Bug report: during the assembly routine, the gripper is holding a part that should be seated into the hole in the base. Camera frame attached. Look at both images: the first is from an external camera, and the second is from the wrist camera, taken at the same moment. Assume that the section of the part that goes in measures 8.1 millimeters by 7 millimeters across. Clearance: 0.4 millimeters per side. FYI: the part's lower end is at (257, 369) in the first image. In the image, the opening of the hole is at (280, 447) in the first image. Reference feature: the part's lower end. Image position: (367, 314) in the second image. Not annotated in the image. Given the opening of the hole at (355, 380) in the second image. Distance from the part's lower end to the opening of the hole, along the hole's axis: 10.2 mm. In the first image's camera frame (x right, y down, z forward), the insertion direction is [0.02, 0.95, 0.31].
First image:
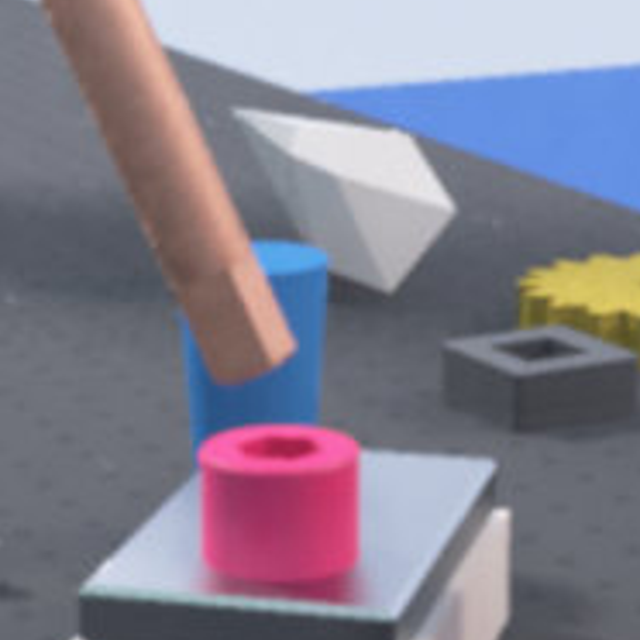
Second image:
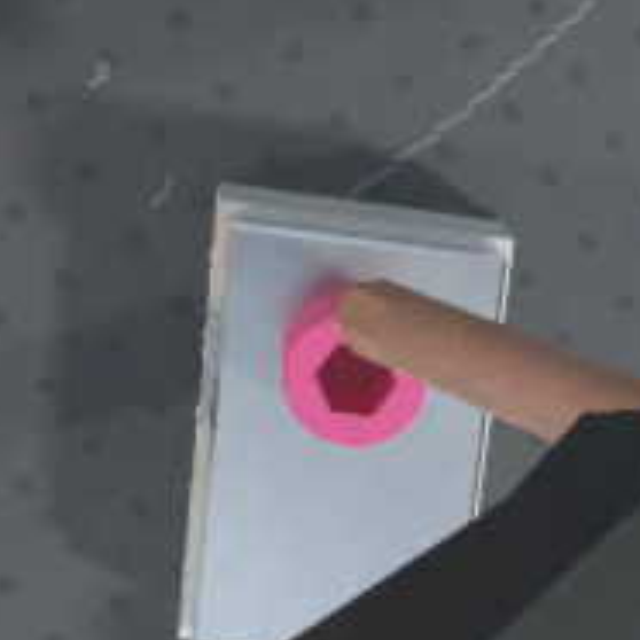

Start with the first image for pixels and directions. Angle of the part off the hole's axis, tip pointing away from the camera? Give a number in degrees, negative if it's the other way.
-3
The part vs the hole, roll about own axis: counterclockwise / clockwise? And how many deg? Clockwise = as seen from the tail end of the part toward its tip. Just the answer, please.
12° counterclockwise
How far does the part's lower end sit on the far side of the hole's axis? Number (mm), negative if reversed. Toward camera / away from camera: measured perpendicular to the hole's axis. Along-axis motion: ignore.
-9.2
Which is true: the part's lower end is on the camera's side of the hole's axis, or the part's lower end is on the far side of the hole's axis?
Camera's side
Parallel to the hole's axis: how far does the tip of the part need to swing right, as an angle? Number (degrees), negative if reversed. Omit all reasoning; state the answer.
-23
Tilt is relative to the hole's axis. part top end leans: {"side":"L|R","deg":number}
{"side":"L","deg":23}
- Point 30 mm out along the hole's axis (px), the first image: (278, 133)
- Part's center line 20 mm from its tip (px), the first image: (166, 167)
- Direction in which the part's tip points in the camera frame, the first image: [0.41, 0.88, 0.22]
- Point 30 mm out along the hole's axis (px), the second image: (373, 459)
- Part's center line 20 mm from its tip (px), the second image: (466, 355)
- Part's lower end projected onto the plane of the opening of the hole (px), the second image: (361, 293)
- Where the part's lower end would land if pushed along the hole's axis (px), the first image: (257, 476)
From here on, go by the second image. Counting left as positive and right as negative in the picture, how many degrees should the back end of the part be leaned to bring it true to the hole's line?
24°
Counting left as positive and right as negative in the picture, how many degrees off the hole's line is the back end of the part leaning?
-24°
